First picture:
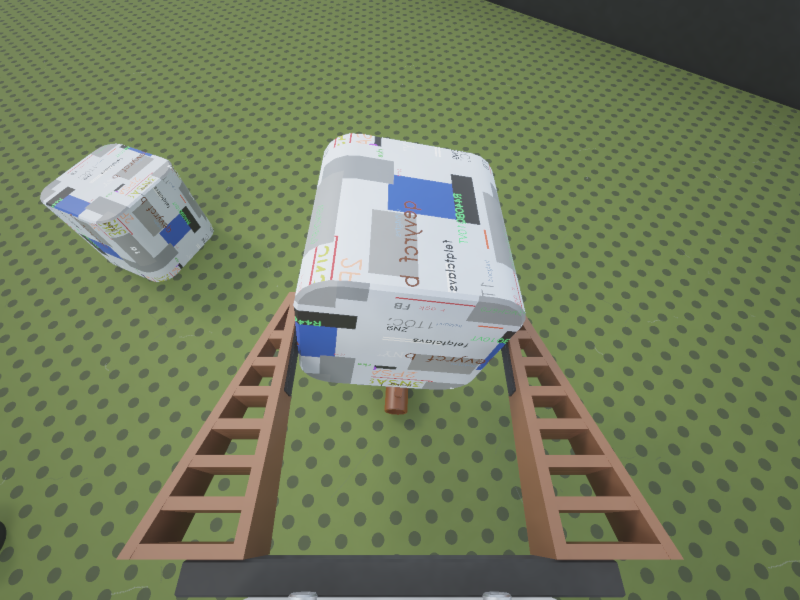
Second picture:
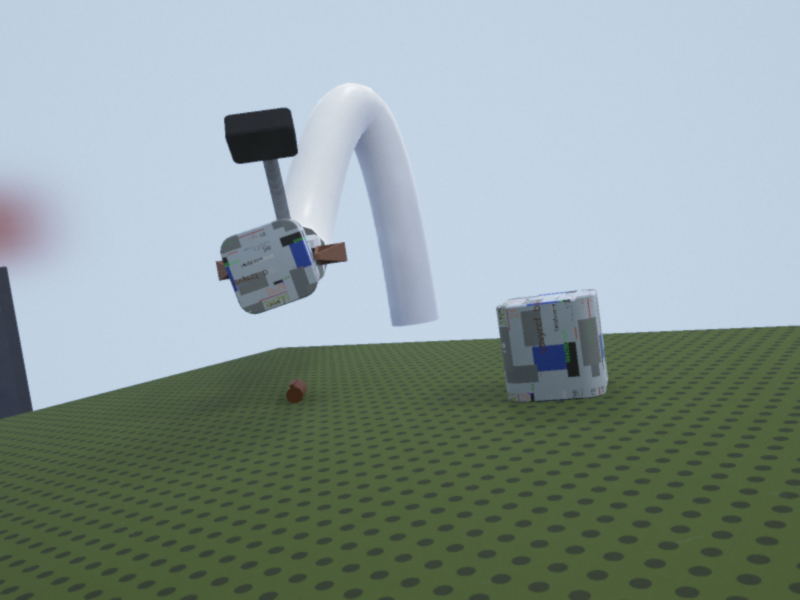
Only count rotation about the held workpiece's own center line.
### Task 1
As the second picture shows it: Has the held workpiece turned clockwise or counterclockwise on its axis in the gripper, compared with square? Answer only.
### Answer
Counterclockwise
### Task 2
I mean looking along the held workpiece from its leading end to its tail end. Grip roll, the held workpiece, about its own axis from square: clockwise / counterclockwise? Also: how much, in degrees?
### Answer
Counterclockwise, 11°
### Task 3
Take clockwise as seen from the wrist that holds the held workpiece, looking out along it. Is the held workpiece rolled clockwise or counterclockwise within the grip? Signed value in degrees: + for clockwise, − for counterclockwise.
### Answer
11
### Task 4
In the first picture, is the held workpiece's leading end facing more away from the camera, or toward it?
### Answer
Away
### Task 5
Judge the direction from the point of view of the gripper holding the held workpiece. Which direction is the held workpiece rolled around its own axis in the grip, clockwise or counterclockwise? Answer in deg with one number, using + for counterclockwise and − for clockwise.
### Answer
-11
